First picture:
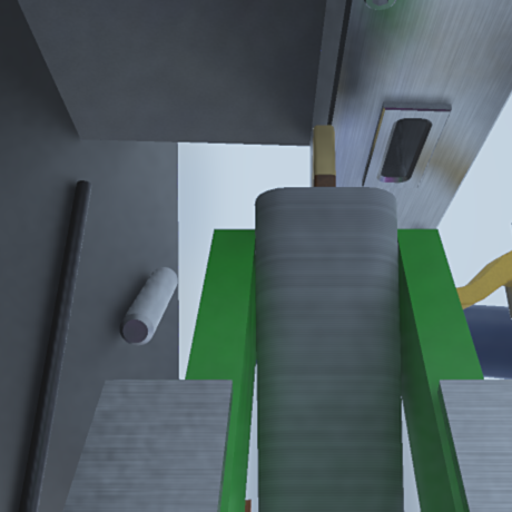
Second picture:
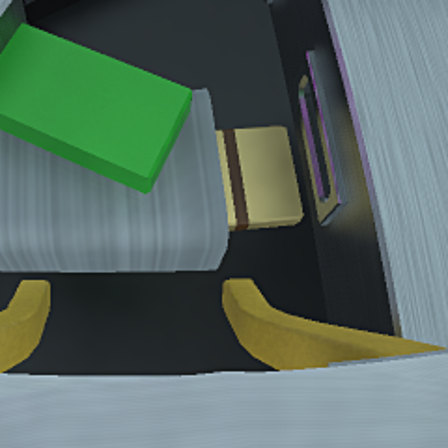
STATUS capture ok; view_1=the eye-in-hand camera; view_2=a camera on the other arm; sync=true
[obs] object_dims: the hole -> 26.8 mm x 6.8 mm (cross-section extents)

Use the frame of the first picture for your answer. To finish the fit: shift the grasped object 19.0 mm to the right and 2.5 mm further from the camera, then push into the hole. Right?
No. Twist the grasped object 2.9 degrees clockwise, as seen from its rear end. Then make that move, and slide it straight in.
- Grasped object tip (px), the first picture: [322, 153]
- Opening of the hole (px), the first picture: [402, 153]
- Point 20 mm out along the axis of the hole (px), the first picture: [408, 228]
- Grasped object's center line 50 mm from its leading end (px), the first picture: [326, 363]
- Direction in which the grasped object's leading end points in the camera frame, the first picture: [0.00, -0.89, 0.45]
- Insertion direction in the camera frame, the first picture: [0.00, -0.89, 0.45]
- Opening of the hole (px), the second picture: [313, 138]
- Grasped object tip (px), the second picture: [292, 173]
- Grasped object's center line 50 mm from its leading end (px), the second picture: [83, 189]
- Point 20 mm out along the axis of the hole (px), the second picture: [223, 145]
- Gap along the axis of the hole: 0.4 mm
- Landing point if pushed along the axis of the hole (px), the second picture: [294, 173]
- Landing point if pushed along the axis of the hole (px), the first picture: [322, 151]
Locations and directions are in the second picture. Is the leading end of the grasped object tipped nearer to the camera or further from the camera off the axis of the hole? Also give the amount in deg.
Further, 0.2 degrees
